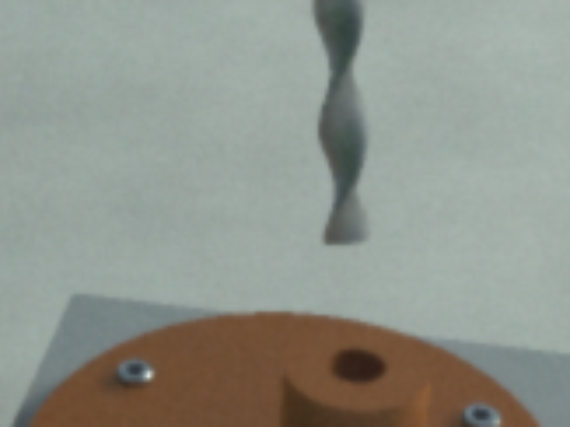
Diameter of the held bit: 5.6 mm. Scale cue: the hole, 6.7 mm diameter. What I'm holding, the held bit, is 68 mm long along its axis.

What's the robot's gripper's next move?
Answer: Tilt the held bit's back end 6 degrees right and 8 degrees toward the camera, pivoting on its leading end. Move the held bit 2.4 mm right and 5.1 mm toward the camera. Then slide it straight in.

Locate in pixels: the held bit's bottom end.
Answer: (347, 240)

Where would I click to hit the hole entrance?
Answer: (356, 365)

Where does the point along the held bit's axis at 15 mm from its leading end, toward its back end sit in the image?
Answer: (342, 115)

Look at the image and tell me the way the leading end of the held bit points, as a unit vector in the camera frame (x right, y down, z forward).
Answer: [0.09, 0.89, 0.45]

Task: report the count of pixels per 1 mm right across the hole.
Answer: 8.7

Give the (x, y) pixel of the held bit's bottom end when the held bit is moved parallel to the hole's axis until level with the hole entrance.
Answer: (338, 338)

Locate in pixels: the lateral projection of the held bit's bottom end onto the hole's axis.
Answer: (366, 265)
